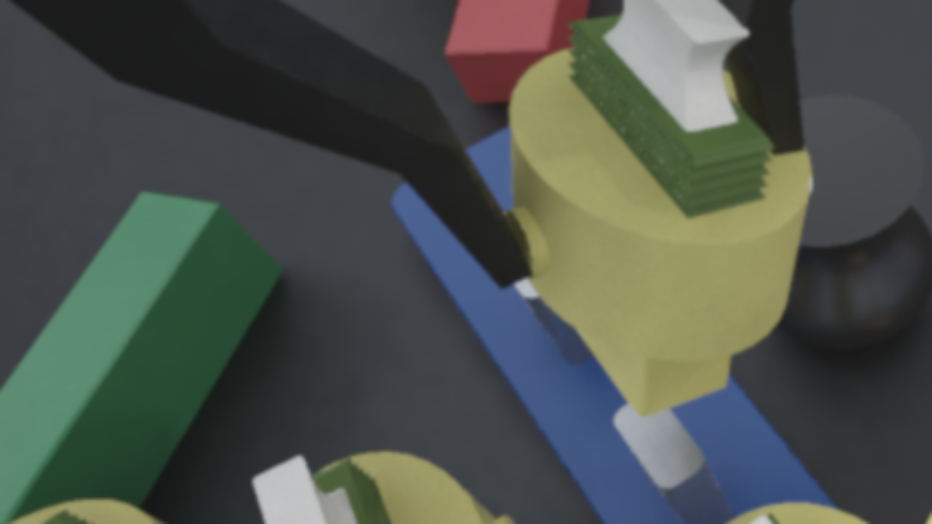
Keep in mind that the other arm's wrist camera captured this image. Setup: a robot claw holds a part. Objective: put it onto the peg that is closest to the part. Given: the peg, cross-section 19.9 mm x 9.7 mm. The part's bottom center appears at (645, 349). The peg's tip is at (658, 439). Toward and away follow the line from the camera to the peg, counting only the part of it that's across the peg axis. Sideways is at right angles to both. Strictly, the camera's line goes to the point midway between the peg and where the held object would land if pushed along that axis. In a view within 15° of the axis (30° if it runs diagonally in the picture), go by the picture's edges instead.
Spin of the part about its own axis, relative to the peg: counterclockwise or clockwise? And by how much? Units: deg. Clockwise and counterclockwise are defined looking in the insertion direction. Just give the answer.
1° clockwise
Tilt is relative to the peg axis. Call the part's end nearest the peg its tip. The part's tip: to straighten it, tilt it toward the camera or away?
Away, by 4°.
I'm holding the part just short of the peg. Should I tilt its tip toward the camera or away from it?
Away from the camera.
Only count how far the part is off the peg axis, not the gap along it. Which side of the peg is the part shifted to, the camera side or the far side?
The far side, 2.7 mm.
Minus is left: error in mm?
5.5 mm
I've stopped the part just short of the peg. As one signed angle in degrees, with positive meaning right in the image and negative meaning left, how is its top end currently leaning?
21°
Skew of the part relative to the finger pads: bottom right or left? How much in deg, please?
21° left
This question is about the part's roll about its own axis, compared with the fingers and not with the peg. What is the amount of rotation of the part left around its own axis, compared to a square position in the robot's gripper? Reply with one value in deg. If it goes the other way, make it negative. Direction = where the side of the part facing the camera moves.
-8
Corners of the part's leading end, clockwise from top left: (563, 312), (650, 286), (729, 387), (640, 420)
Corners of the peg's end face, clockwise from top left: (608, 416), (653, 387), (709, 462), (664, 494)
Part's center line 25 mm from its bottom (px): (655, 234)
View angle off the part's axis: 44°
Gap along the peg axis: 23.5 mm
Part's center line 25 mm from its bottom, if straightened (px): (600, 263)
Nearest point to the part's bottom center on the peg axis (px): (621, 377)
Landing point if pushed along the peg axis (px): (679, 413)
